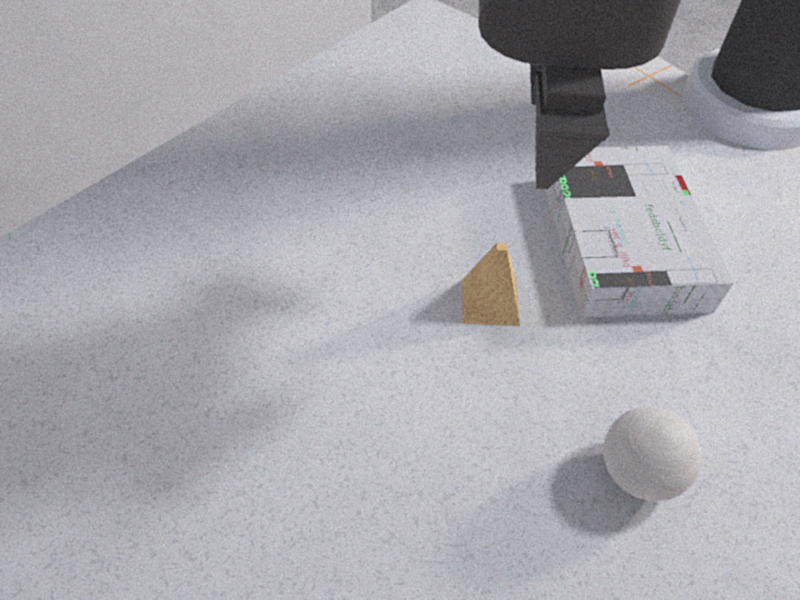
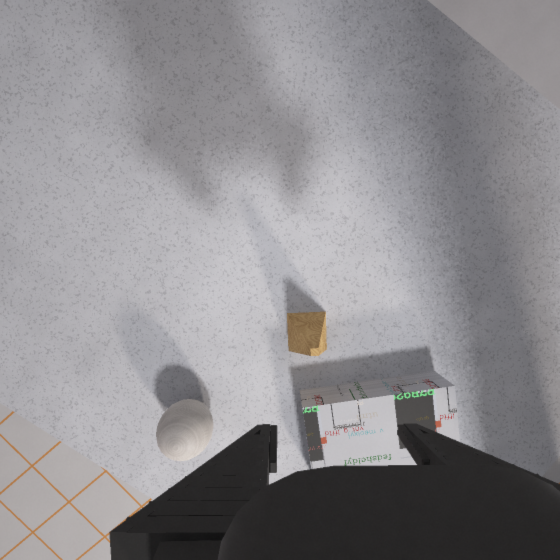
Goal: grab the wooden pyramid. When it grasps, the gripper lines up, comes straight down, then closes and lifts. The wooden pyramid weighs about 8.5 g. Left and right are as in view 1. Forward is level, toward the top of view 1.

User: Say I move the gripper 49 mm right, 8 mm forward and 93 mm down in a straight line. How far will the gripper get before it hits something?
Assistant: About 92 mm
